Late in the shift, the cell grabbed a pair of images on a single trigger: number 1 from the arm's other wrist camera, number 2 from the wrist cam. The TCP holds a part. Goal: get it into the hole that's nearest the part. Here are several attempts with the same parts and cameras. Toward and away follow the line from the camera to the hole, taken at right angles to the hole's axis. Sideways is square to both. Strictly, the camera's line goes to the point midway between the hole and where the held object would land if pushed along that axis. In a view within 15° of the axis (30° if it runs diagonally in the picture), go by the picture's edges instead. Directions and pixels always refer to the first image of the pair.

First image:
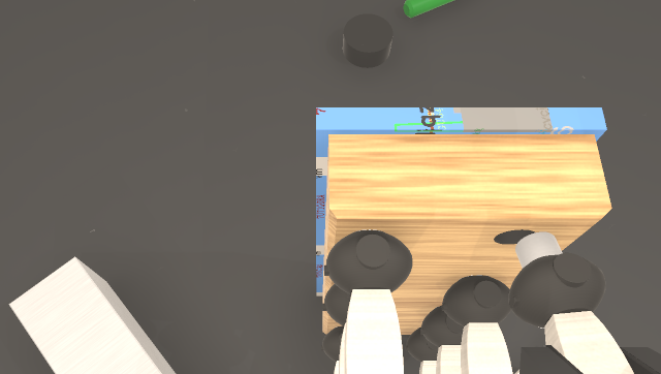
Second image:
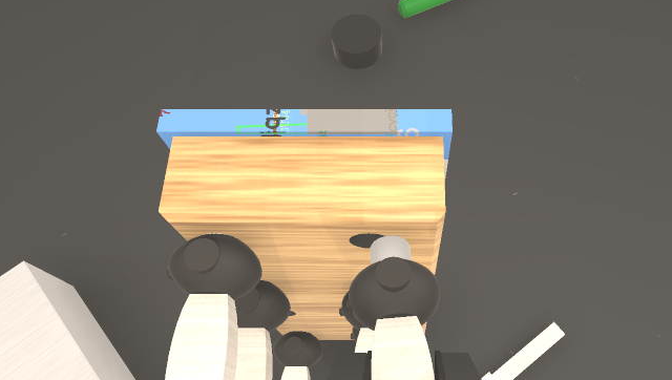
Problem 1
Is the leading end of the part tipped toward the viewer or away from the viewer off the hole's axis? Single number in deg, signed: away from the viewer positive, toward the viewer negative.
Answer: 12

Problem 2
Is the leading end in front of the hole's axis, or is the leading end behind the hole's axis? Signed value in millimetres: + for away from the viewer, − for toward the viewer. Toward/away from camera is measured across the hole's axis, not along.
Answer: 2.6

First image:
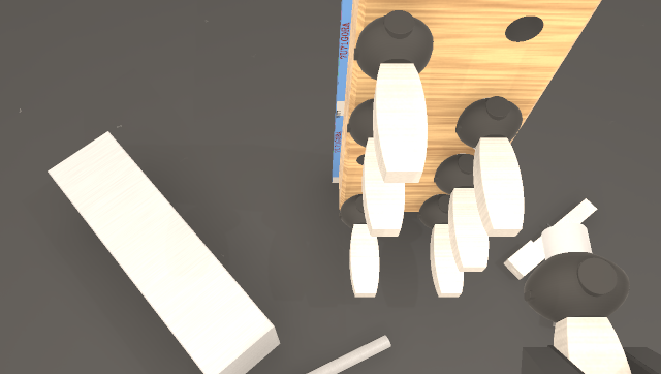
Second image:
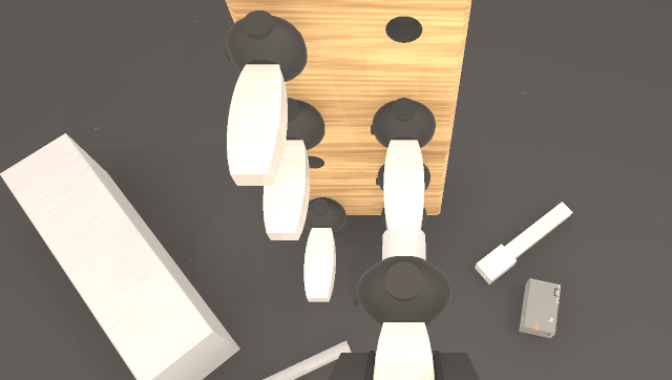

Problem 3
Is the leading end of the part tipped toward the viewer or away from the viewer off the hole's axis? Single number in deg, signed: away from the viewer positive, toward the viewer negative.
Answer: 0

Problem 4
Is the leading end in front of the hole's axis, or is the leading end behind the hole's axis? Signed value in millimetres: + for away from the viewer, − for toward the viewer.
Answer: 0.0

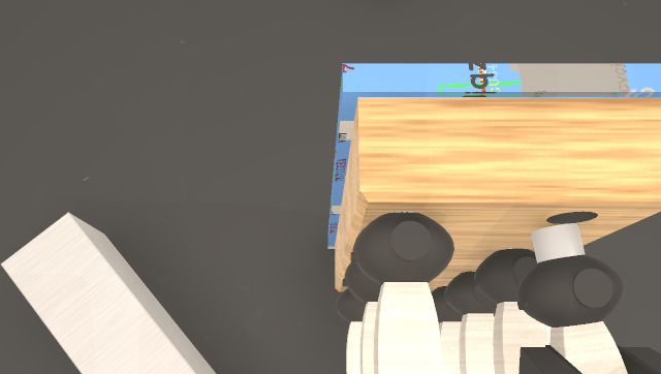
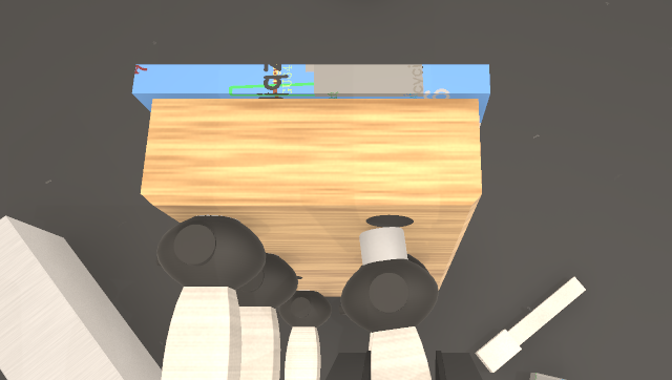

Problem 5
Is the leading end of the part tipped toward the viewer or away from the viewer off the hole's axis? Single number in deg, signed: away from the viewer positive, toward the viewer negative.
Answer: -6

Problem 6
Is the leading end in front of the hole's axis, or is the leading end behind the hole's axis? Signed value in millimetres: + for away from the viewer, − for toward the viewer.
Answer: 3.8

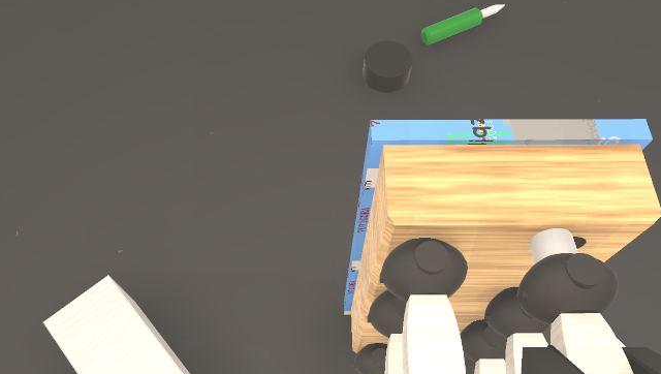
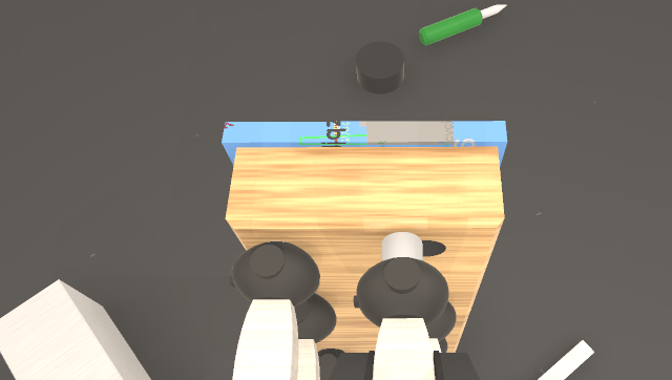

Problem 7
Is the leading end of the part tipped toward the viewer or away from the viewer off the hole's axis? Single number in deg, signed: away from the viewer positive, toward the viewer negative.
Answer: 7

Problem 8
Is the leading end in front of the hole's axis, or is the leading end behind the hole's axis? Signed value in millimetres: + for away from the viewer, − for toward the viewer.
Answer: -8.6

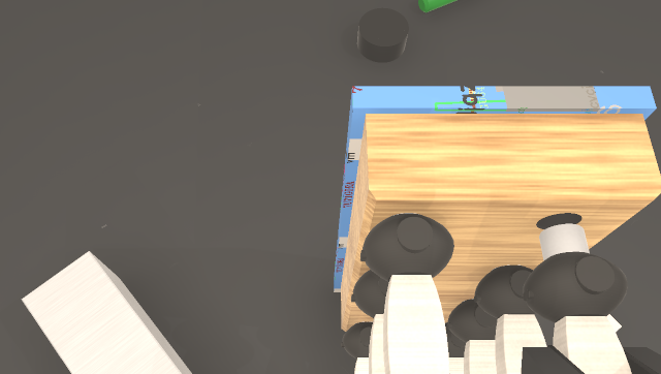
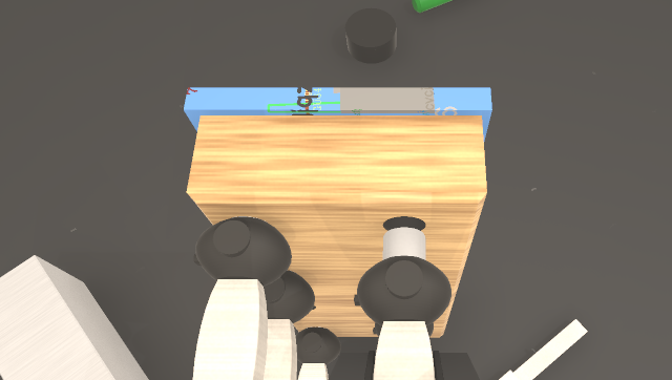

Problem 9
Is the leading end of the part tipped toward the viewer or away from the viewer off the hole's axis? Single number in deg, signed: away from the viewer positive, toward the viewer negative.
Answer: 2

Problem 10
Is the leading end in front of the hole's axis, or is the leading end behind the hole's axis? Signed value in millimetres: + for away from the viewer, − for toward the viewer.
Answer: 0.0
